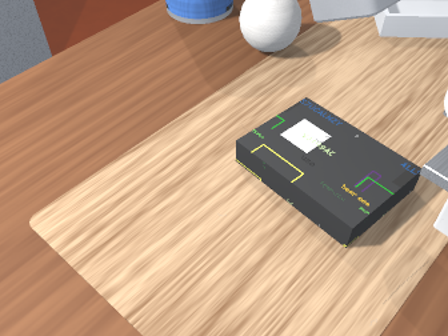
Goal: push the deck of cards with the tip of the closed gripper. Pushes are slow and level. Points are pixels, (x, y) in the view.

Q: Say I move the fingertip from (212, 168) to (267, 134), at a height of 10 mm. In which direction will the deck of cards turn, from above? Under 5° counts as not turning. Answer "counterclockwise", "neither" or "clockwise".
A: clockwise
